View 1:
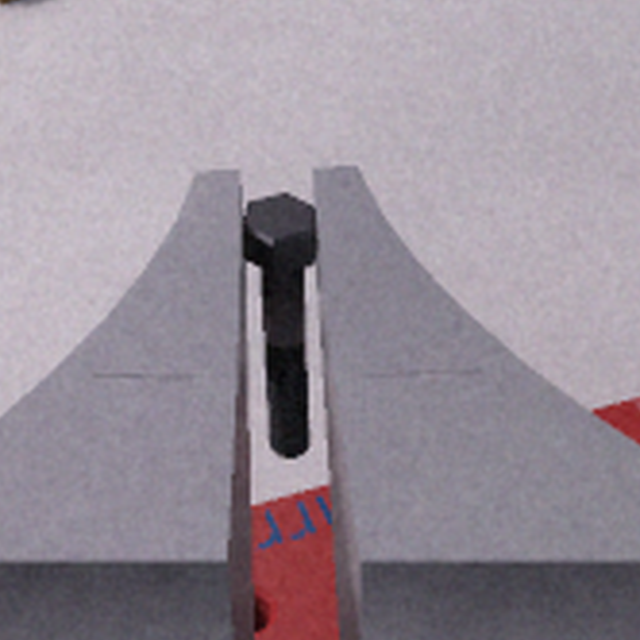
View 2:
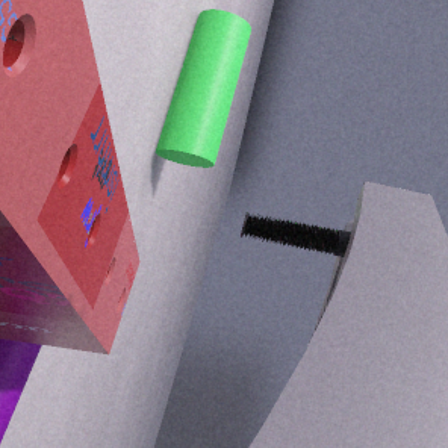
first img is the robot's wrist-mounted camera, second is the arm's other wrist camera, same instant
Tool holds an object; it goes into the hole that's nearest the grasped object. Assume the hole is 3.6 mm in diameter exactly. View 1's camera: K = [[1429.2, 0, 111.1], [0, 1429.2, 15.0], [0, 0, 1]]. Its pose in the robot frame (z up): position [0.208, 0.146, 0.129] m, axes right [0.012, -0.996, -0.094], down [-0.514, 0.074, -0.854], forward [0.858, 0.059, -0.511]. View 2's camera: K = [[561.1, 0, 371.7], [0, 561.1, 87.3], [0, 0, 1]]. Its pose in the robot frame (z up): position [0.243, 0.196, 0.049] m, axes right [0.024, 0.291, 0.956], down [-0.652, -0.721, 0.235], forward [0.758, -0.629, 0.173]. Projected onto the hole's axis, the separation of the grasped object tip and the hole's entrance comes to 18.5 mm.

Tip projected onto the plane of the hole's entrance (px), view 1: (296, 610)
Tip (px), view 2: (243, 224)
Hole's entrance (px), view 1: (248, 609)
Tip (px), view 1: (289, 443)
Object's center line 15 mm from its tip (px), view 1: (282, 284)
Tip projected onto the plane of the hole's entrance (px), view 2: (68, 190)
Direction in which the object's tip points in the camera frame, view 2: [-0.96, -0.24, -0.17]
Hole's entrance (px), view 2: (68, 165)
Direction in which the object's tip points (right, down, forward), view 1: [0.09, 0.85, 0.51]
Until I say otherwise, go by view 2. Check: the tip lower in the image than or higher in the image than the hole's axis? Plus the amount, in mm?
2.4 mm lower
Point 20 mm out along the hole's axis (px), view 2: (262, 205)
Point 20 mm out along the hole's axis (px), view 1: (235, 429)
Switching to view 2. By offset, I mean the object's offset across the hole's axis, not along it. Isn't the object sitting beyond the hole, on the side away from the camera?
Yes
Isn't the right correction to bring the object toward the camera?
Yes
